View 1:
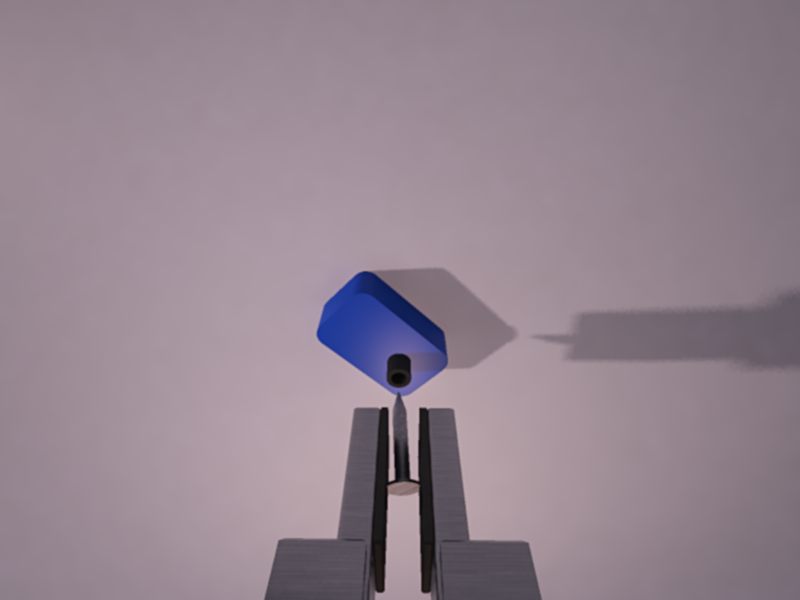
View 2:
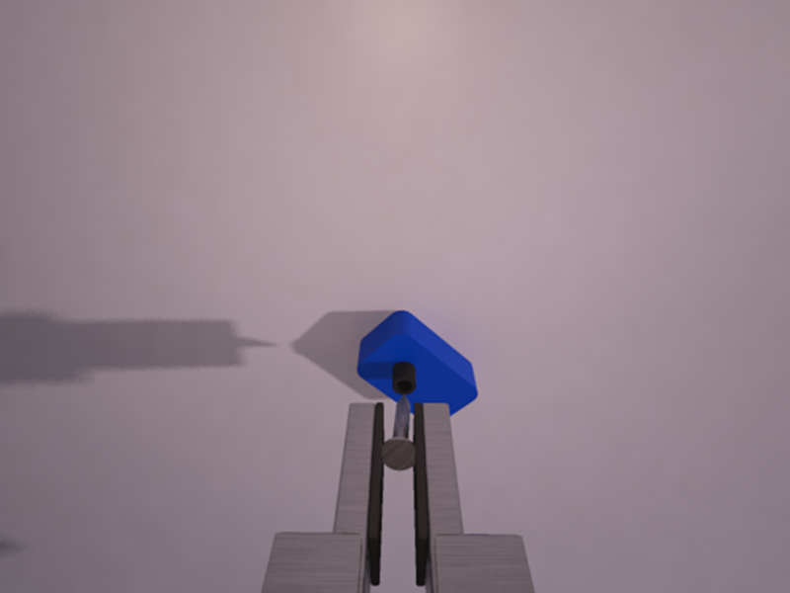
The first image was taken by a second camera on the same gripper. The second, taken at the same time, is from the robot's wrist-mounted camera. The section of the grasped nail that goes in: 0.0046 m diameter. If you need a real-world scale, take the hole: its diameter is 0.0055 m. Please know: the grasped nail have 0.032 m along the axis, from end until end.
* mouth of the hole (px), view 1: (398, 378)
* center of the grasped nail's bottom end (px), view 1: (398, 392)
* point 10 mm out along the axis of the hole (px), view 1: (398, 400)
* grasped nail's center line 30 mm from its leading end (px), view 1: (402, 483)
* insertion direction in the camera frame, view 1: [0.01, -0.54, 0.84]
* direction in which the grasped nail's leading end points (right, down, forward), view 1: [-0.04, -0.73, 0.68]
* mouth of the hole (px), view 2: (404, 386)
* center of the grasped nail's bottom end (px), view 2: (404, 395)
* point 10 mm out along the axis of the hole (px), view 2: (404, 407)
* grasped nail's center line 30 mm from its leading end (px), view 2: (399, 451)
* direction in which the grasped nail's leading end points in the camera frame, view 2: [0.07, -0.31, 0.95]
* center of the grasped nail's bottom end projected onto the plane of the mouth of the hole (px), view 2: (404, 383)
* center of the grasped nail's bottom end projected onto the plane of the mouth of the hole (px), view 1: (398, 381)
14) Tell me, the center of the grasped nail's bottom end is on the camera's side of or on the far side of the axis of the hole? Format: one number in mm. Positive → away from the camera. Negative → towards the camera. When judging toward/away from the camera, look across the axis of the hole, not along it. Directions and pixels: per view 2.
-1.1
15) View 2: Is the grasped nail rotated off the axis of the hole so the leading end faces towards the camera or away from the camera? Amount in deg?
away, 15°
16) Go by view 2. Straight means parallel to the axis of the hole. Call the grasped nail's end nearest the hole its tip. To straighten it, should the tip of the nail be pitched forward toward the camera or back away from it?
The tip should be pitched forward toward the camera.
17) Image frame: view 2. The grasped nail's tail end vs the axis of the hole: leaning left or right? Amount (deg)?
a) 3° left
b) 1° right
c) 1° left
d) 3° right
a
